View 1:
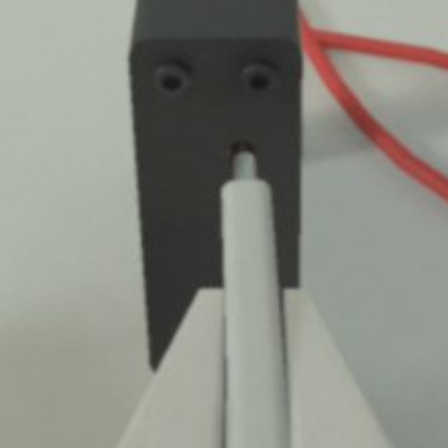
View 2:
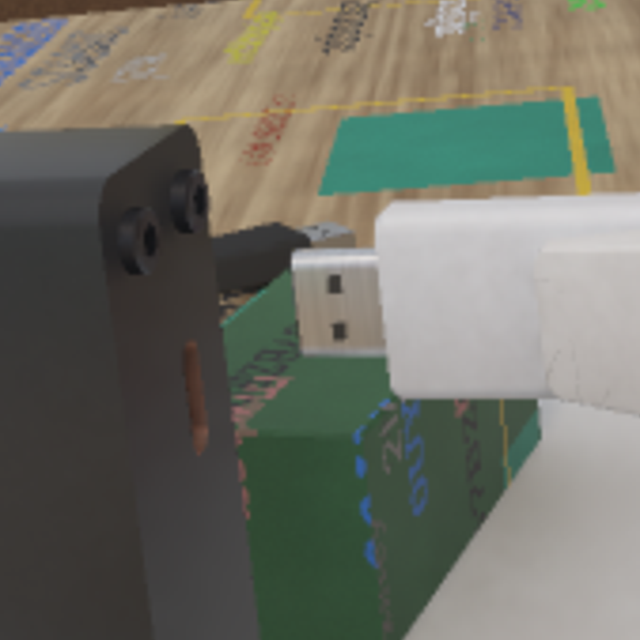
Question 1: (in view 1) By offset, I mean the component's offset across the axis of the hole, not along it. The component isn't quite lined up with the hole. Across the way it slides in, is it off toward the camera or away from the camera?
toward
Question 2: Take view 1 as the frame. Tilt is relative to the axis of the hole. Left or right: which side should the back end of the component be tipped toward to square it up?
Left
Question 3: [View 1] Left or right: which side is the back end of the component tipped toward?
Right
